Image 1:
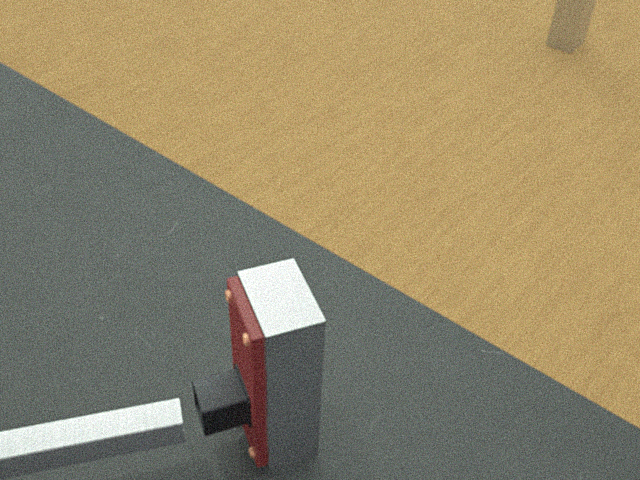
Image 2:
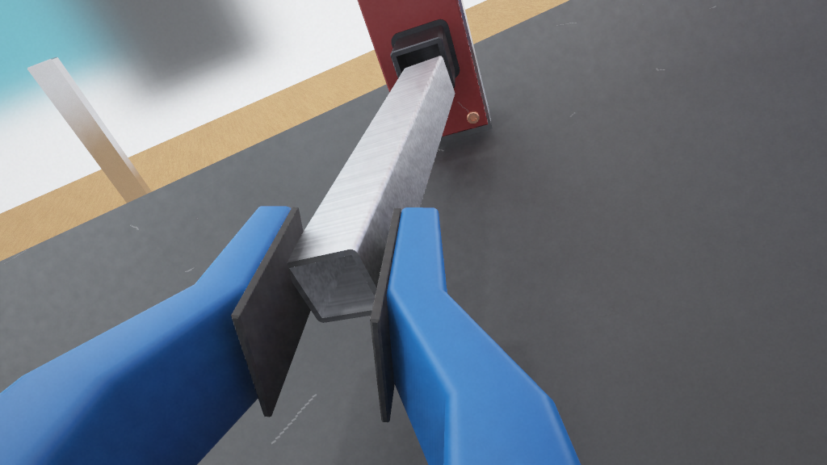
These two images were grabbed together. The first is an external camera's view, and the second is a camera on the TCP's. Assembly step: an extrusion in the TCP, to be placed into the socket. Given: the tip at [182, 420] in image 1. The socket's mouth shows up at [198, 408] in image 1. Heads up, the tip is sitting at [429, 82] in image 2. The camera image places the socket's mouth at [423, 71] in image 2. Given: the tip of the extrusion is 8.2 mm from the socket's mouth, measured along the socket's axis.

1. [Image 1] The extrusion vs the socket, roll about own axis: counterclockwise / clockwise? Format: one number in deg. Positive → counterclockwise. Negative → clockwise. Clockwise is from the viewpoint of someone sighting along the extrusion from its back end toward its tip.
3.6
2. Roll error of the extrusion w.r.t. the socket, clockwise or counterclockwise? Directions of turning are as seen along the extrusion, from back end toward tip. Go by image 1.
Counterclockwise
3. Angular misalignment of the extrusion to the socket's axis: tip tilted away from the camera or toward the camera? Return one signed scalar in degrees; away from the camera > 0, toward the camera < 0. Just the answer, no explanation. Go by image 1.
-3.7
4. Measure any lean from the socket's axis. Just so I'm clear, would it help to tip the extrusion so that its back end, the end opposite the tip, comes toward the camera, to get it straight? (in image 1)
Yes
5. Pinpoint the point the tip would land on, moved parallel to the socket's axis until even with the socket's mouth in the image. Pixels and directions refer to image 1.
[199, 415]
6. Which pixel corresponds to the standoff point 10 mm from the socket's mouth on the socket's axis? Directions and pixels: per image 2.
[421, 79]
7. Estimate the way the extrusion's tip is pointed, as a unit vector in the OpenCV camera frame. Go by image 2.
[0.18, -0.58, 0.79]
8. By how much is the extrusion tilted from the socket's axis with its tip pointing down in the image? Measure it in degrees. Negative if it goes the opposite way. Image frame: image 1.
5.3
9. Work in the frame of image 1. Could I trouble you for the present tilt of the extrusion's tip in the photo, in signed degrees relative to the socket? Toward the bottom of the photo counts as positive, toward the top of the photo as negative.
+5.3°
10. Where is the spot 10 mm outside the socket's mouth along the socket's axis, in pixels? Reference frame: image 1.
[176, 414]
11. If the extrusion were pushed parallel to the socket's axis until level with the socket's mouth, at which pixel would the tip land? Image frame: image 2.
[430, 75]
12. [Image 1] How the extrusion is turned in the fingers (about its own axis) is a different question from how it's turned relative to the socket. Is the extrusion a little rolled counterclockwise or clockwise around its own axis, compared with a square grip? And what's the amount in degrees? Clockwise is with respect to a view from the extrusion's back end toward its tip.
19.5 deg counterclockwise
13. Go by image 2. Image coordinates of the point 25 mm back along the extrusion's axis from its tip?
[417, 108]
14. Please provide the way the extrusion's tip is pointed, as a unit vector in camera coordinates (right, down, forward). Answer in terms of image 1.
[0.97, -0.14, 0.21]
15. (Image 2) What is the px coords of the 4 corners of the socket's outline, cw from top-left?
[396, 56], [437, 43], [449, 85], [409, 97]
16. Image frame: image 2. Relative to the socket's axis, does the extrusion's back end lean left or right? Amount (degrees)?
5.8 deg left
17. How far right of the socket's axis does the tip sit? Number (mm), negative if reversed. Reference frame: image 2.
3
